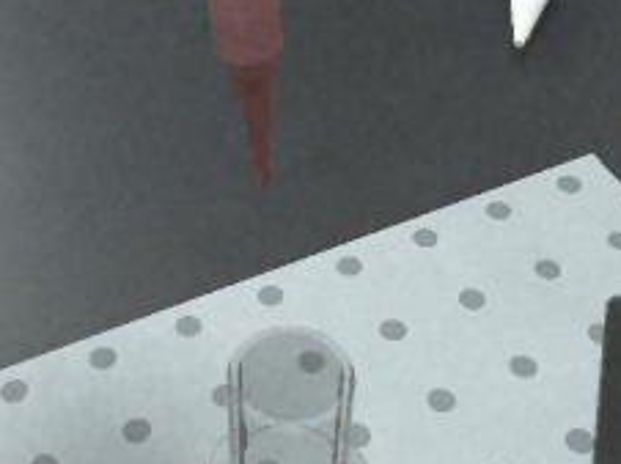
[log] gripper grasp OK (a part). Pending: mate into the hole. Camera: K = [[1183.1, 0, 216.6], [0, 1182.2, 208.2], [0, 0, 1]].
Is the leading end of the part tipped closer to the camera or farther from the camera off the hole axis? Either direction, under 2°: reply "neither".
Closer

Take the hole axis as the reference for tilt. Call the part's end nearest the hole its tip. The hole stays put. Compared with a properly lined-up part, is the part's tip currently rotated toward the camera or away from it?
The tip is rotated 4° toward the camera.

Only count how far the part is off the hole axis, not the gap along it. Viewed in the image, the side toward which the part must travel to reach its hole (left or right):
Right

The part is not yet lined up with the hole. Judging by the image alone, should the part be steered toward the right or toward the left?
Toward the right

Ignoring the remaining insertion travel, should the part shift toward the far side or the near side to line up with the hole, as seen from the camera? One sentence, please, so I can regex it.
It should shift toward the near side.

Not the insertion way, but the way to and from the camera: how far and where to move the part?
28 mm closer to the camera
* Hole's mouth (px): (290, 375)
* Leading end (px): (264, 185)
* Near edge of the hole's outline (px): (290, 421)
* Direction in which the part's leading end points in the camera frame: [0.11, 0.73, 0.67]
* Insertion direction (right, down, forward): [0.03, 0.68, 0.74]
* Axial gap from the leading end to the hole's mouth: 0.4 cm
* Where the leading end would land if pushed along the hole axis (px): (264, 204)
